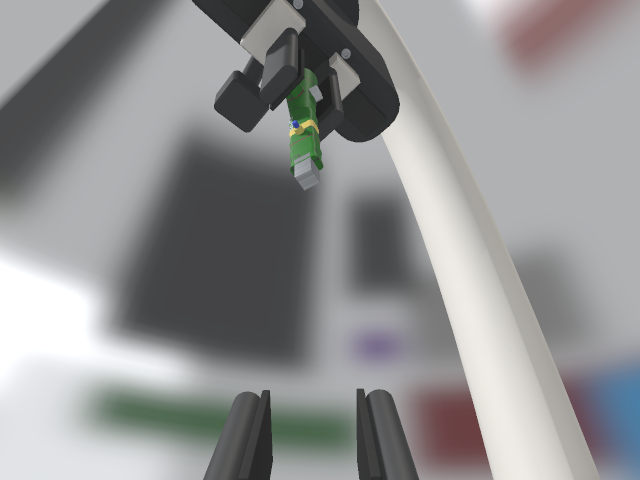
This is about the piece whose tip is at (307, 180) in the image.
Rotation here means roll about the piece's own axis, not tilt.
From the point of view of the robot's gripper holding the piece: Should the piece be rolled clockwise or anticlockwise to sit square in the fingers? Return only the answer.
Clockwise

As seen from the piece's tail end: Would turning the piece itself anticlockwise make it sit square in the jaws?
No

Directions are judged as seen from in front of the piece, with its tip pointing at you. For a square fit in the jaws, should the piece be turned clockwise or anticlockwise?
Anticlockwise

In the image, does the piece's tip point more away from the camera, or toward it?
Toward

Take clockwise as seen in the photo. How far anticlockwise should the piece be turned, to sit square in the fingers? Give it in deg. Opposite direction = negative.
+17
